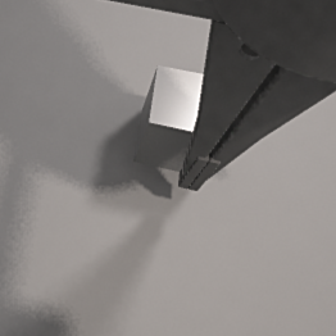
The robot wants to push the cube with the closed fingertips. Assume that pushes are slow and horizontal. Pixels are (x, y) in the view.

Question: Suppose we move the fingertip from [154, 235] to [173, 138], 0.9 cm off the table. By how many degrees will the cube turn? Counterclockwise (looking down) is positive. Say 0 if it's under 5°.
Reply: 0

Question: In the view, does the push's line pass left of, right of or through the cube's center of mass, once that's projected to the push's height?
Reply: Through it

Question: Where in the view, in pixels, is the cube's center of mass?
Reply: [180, 122]
